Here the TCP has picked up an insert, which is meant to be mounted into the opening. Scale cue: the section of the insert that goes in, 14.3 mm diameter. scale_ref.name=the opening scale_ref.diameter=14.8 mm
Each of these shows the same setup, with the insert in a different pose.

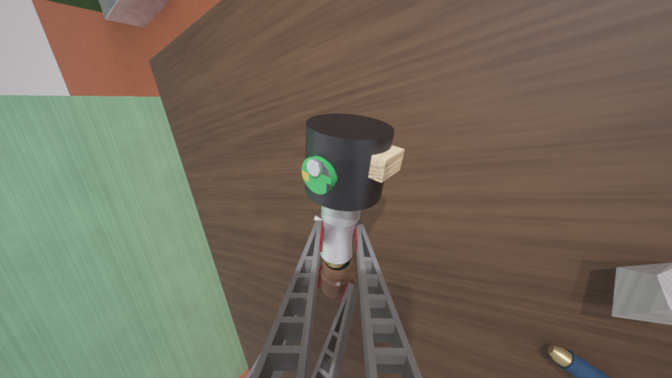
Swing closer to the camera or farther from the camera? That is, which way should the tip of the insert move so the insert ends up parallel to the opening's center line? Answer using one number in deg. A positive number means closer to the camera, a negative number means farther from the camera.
0
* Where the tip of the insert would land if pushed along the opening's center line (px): (335, 261)
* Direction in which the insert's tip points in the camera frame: [-0.08, 0.86, 0.51]

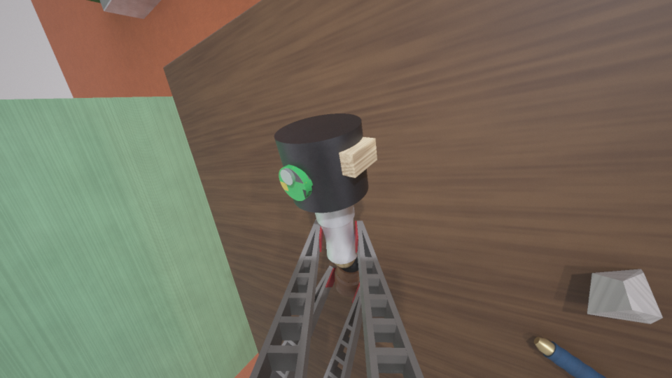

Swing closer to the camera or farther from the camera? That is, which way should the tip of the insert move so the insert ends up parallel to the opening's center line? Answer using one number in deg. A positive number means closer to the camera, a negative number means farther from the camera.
0
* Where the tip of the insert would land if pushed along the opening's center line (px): (344, 279)
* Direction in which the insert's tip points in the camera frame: [0.16, 0.84, 0.51]

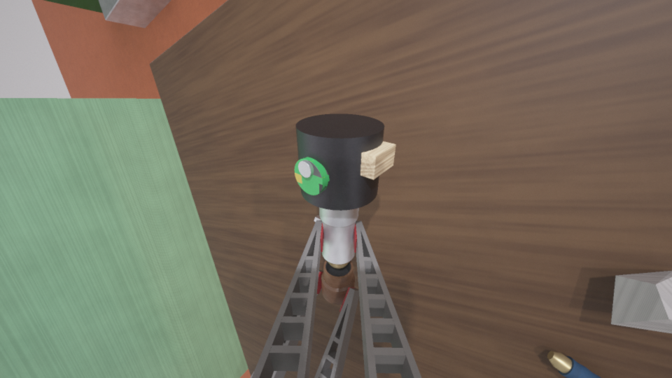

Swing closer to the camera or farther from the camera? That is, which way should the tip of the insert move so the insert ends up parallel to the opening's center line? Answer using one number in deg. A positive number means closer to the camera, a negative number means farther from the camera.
0
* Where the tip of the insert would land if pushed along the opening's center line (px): (338, 266)
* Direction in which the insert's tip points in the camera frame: [0.00, 0.86, 0.51]

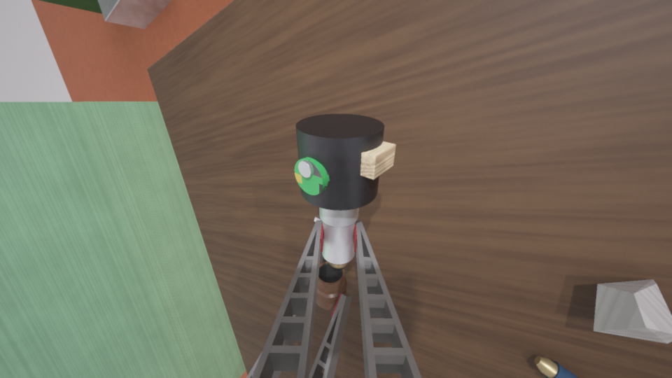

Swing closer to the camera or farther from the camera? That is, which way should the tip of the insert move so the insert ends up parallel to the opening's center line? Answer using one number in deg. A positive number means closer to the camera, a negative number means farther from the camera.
0
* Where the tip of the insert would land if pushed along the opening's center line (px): (338, 272)
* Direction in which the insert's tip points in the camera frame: [0.00, 0.86, 0.51]

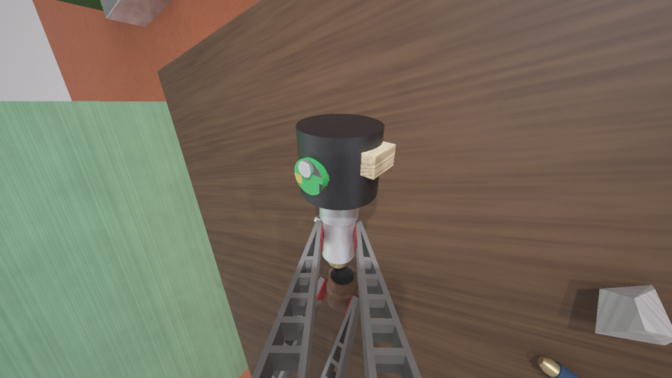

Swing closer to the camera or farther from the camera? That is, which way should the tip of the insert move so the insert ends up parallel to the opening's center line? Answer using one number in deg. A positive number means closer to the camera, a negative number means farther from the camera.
0
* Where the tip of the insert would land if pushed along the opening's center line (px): (337, 278)
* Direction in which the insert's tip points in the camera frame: [0.00, 0.86, 0.51]
